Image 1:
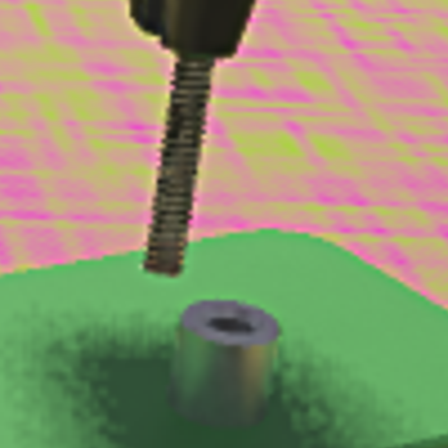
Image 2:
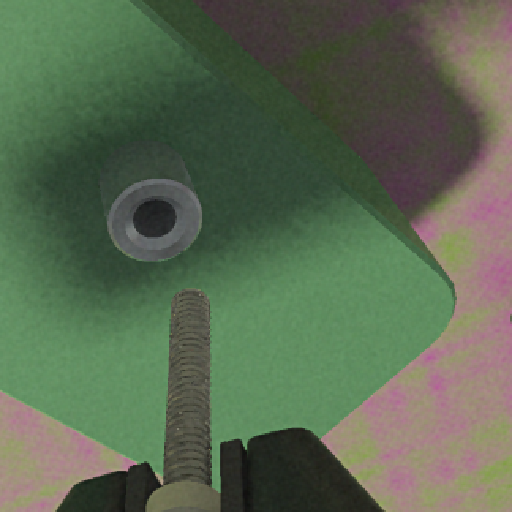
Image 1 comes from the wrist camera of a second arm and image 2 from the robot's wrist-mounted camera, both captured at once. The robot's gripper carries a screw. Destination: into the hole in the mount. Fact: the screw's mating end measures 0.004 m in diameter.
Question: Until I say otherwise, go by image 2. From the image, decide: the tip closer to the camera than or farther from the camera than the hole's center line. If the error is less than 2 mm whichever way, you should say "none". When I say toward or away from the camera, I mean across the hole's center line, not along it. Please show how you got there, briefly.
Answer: Image 2: tip at [190, 303], hole at [156, 223]
Image 1: tip at [162, 271], hole at [231, 319]
Let g be the gap along the axis, d the offset away from image 2's camera, and s the offset to the right in image 2
s ≈ 1.0 mm
In image 2 it looks 8.5 mm out along the axis: 0.52 g + 0.86 d - 0.01 s = 8.5
In image 1 it looks 3.3 mm out along the axis: 0.91 g - 0.07 d - 0.41 s = 3.3
Solving: g = 4.6 mm, d = 7.1 mm
Answer: Farther
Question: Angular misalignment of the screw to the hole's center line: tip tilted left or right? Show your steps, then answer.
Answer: Tip at [190, 303]
20 mm back along its center line: [187, 446]
If it were straight, that would be at [233, 440]
The difference has a component of 45.3 px left
At about 12.11 px/mm, that's 45.3 / 12.11 = 3.7 mm
Its rear end leans asin(3.7 / 20) = 11° that way, so its tip points right
Answer: Right
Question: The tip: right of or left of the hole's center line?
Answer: Right
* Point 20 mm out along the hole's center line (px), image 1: [263, 120]
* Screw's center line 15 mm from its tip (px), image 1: [187, 112]
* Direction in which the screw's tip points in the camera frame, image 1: [-0.14, 0.97, 0.21]
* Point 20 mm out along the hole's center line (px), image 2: [192, 346]
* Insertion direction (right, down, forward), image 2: [-0.19, -0.59, 0.78]
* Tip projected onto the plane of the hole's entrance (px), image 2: [182, 277]
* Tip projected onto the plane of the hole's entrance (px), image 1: [155, 316]
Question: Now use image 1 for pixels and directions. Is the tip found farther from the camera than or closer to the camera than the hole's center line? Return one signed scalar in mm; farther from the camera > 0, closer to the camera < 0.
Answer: -2.1
